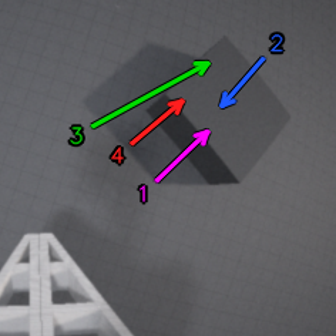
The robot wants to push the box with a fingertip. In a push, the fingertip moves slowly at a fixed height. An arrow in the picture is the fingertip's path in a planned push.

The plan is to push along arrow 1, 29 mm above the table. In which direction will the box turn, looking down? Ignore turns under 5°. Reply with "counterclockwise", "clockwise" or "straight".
straight
